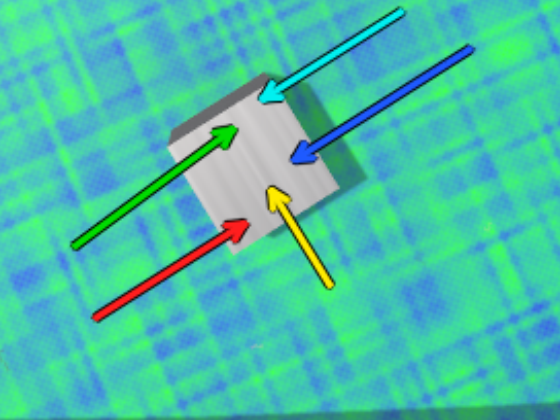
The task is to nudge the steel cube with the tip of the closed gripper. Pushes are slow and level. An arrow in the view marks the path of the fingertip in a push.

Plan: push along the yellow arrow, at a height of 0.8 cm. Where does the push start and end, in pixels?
From [330, 285] to [271, 190]

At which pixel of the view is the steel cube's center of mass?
[249, 156]

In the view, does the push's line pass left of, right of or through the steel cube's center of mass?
Through it

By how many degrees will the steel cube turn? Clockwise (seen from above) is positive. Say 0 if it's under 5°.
0
